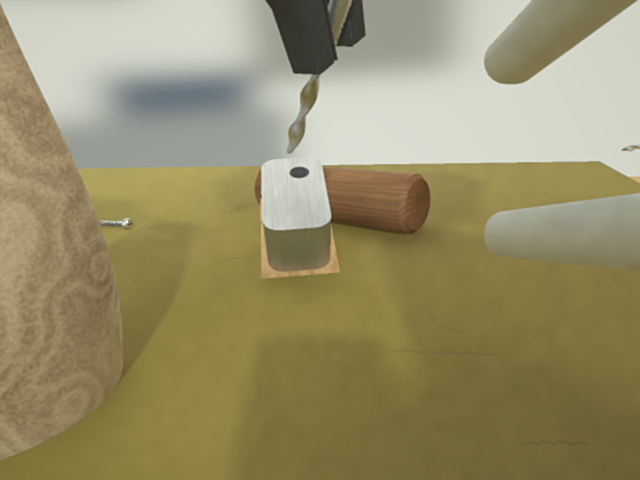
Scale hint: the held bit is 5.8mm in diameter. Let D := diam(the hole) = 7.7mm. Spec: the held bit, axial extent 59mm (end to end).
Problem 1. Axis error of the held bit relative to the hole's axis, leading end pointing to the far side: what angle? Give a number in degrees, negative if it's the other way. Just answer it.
3
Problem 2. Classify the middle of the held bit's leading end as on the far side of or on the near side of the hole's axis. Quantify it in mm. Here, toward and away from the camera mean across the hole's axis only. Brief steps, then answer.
Leading end at (290,149), hole at (299,172)
Gap along the axis ≈ 11.3 mm
Pushed straight in, it lands at (292,175)
Its miss has a component of 2.6 px to the near side
Scale that way ≈ 1.55 px/mm
Offset = 2.6 / 1.55 = 1.7 mm
Answer: 1.7 mm to the near side
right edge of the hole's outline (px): (309,171)
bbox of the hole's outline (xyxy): [289, 166, 309, 178]
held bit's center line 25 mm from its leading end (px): (311,87)
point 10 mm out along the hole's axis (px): (298,149)
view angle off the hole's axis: 55 deg
